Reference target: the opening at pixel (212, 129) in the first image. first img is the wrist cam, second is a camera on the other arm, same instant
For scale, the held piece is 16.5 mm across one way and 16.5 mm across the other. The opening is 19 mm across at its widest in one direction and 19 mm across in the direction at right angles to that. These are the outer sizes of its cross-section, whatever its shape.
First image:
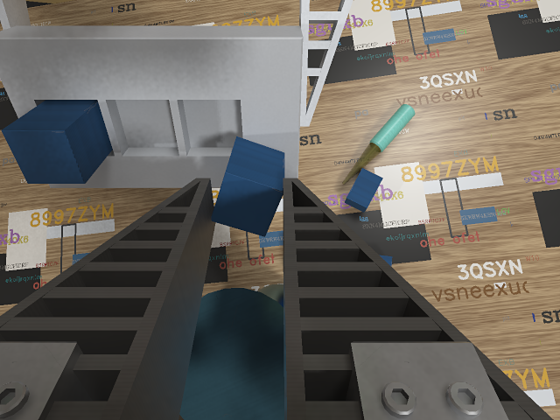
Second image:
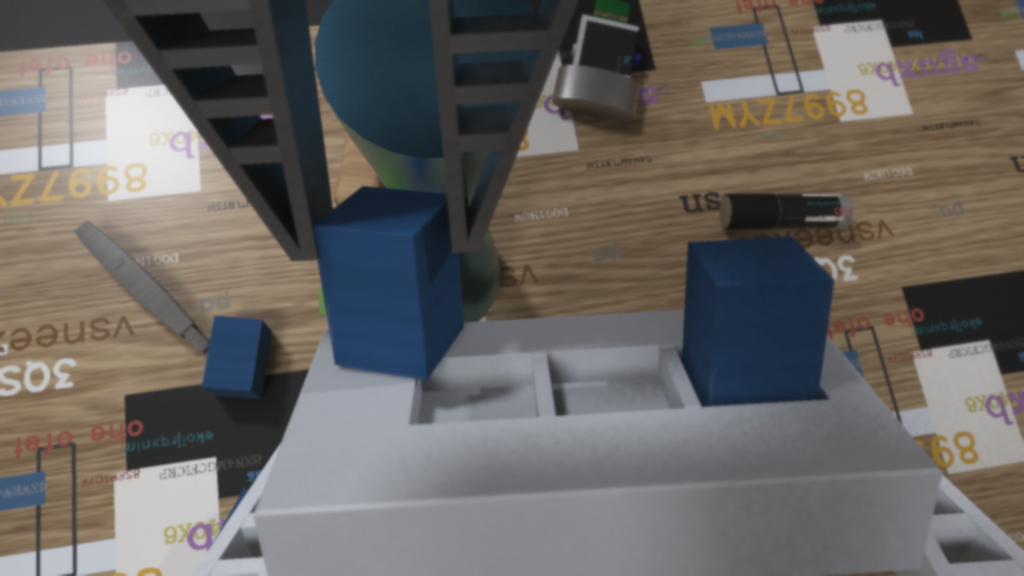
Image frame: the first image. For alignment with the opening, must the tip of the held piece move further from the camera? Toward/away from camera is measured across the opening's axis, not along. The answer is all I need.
No
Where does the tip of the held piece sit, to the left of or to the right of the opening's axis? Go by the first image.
Right
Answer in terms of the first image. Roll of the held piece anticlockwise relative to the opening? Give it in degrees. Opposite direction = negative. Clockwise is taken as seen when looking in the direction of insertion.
-20
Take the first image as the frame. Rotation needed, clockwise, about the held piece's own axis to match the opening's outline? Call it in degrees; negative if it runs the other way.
-20
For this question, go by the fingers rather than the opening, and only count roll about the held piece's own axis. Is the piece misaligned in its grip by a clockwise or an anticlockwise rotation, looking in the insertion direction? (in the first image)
Clockwise
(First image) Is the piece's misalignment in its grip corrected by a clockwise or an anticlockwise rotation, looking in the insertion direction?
Anticlockwise
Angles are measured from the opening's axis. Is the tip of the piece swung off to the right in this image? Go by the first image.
Yes.
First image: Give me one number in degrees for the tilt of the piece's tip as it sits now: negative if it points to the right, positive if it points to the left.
-2°
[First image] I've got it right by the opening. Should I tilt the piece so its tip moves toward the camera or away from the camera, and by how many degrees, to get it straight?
Tip toward the camera, 3°
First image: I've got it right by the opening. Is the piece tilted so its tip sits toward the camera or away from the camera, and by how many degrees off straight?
Tip away from the camera, 3°
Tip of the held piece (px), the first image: (253, 166)
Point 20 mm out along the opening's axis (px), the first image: (201, 160)
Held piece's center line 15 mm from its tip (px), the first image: (249, 188)
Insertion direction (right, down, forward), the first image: [0.00, -0.60, 0.80]
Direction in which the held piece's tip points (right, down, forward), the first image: [0.02, -0.54, 0.84]
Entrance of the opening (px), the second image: (474, 386)
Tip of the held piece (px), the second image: (401, 346)
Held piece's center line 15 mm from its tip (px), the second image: (392, 268)
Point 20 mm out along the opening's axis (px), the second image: (465, 269)
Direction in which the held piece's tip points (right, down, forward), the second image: [0.03, 0.87, 0.49]
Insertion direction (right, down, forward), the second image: [0.05, 0.90, 0.43]
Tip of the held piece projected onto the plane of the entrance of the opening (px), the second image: (402, 350)
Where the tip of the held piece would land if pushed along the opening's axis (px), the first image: (253, 164)
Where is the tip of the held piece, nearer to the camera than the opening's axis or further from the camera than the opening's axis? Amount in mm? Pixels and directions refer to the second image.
13.9 mm further
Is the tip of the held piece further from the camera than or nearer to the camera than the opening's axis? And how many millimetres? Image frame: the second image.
13.9 mm further
